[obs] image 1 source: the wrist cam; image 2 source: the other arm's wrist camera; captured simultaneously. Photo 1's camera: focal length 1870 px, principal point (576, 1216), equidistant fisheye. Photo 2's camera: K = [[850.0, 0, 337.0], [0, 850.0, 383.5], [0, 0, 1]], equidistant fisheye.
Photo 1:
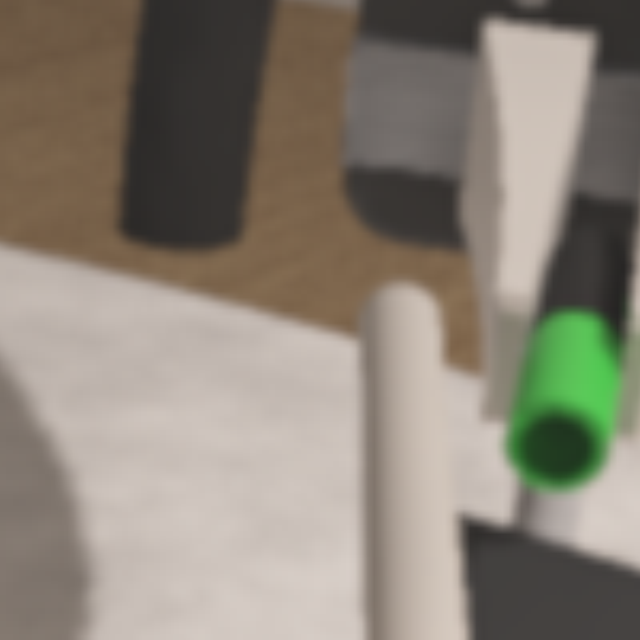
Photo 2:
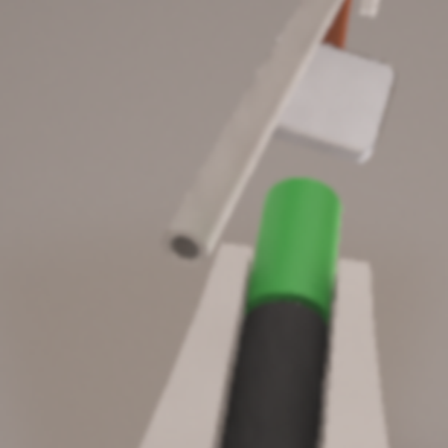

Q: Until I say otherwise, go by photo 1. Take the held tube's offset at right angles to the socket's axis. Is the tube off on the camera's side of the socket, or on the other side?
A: the camera's side
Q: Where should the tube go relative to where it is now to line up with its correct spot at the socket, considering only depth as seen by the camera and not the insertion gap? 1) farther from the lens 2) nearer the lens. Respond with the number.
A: 1
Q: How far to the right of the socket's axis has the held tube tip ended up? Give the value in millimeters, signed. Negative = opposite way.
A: -20.6
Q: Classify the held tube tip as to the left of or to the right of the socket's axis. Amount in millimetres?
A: left, 20.6 mm
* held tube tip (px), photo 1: (399, 319)
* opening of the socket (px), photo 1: (556, 448)
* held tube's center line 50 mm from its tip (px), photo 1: (411, 572)
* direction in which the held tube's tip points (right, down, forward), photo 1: [-0.09, -0.81, 0.58]
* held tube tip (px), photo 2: (184, 247)
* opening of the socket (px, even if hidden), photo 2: (302, 205)
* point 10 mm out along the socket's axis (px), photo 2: (308, 166)
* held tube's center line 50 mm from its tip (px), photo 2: (271, 89)
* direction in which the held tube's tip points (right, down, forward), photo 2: [-0.24, 0.78, -0.58]
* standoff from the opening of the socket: 0.9 mm
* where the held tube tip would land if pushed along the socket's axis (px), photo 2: (183, 251)
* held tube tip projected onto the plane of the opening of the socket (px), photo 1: (400, 315)
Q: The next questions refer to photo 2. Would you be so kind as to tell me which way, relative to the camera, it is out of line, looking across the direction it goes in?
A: Away from the camera
